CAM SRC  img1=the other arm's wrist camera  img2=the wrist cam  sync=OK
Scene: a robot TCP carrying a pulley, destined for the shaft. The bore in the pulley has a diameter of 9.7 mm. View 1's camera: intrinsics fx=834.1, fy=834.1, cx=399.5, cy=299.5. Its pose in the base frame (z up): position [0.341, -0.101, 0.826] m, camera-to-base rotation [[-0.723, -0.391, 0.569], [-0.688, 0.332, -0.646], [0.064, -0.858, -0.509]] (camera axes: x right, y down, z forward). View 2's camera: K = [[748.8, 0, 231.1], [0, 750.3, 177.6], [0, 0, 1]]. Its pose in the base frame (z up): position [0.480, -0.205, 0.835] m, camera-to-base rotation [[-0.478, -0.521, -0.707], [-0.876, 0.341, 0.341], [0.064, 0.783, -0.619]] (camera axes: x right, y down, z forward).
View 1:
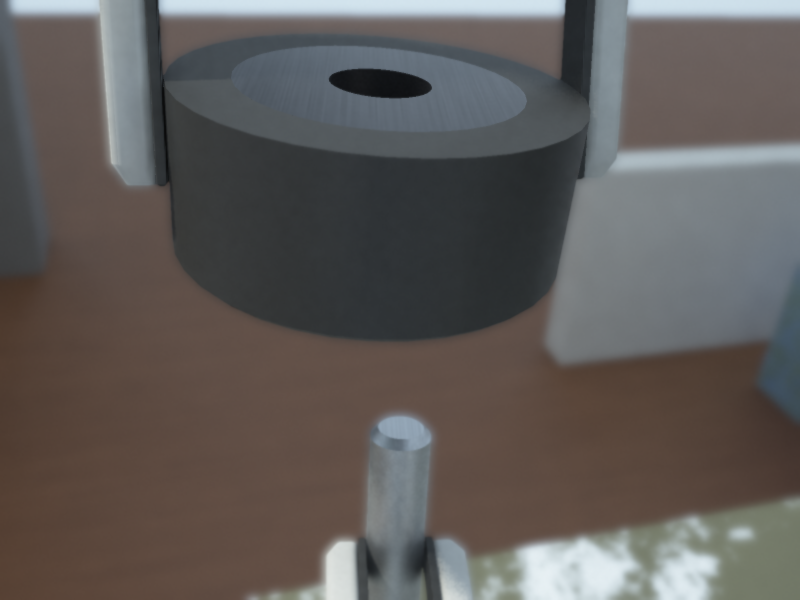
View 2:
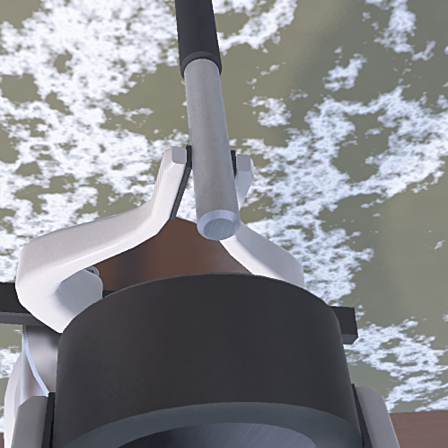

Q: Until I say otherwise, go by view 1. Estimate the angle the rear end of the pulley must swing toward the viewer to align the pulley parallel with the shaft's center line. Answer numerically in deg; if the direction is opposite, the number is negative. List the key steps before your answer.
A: If it were straight, the pulley would be seen about 72° from end-on
It's seen about 64° from end-on
Its rear end leans 72 - 64 = 8° toward the viewer, so its leading end points away from the viewer
Final answer: -8
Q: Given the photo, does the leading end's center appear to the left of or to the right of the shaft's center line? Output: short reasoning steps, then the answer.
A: Leading end at (368, 243), shaft at (401, 427)
Gap along the axis ≈ 22.2 mm
Pushed straight on, it lands at (361, 428)
Its miss has a component of 39.5 px to the left
Scale that way ≈ 8.74 px/mm
Offset = 39.5 / 8.74 = 4.5 mm
Final answer: Left
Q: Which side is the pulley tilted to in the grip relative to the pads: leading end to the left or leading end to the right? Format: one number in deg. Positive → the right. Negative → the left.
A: -1
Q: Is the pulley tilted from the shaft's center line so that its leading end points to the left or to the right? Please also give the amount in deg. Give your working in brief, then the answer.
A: Leading end at (368, 243)
10 mm back along its center line: (375, 151)
If it were straight, that would be at (371, 147)
The difference has a component of 4.3 px to the right
At about 10.11 px/mm, that's 4.3 / 10.11 = 0.4 mm
Its rear end leans asin(0.4 / 10) = 2° that way, so its leading end points to the left
Final answer: Left, 2°
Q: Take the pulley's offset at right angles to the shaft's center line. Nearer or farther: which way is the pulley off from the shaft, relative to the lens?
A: Nearer
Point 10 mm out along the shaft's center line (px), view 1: (405, 348)
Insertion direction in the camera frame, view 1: [-0.05, 0.93, 0.37]
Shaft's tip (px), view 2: (219, 229)
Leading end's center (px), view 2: (200, 343)
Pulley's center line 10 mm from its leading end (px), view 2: (205, 411)
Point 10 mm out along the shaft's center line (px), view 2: (224, 276)
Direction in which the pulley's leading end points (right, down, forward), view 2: [-0.09, -0.78, 0.62]
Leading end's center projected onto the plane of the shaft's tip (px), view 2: (191, 228)
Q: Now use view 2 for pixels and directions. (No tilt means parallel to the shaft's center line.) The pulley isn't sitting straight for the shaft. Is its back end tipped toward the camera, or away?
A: Away
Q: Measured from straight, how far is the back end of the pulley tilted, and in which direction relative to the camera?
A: 8°, away from the camera
